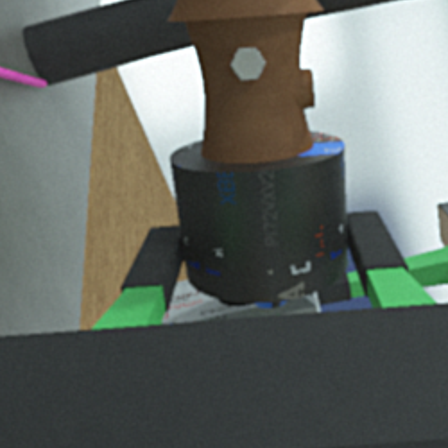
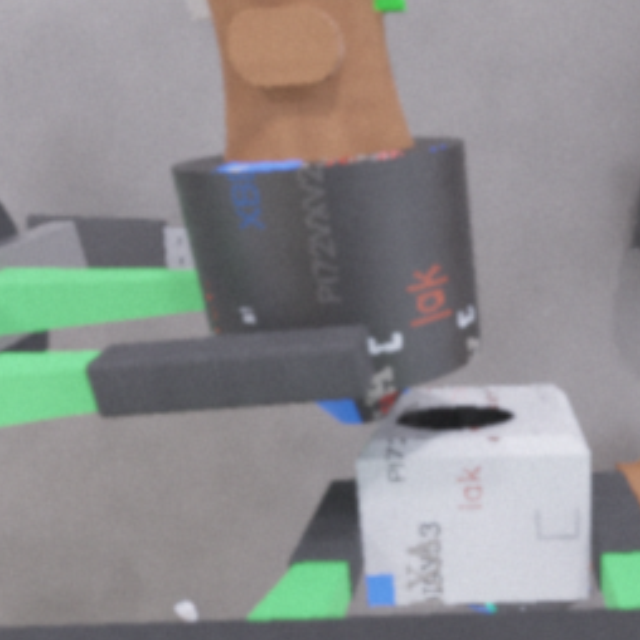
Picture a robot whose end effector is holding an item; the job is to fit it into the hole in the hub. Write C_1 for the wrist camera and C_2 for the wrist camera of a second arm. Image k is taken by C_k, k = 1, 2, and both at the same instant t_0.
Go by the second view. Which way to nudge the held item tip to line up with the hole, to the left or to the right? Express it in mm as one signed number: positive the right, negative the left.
15.3
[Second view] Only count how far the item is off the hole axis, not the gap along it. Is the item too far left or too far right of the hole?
left
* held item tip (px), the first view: [270, 300]
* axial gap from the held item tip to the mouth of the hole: 2.2 mm
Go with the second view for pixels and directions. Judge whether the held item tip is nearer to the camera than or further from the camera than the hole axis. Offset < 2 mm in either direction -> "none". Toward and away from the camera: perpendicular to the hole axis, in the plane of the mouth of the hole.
nearer
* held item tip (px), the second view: [363, 414]
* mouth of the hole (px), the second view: [456, 417]
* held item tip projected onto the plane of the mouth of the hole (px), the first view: [272, 307]
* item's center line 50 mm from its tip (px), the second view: [308, 71]
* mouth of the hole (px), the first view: [252, 289]
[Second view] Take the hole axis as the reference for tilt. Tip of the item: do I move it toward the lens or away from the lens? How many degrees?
Toward the lens, 9°
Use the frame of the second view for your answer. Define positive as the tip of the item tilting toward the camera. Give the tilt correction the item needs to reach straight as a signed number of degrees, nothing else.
9
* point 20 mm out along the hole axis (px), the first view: [234, 223]
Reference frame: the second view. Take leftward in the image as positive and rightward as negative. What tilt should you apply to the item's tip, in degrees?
4°
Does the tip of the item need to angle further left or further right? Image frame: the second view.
Further left
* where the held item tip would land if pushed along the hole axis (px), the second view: [364, 427]
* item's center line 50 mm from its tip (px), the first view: [253, 104]
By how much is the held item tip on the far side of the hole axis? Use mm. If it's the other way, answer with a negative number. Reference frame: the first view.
-15.4
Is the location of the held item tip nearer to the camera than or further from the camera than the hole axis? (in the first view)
nearer
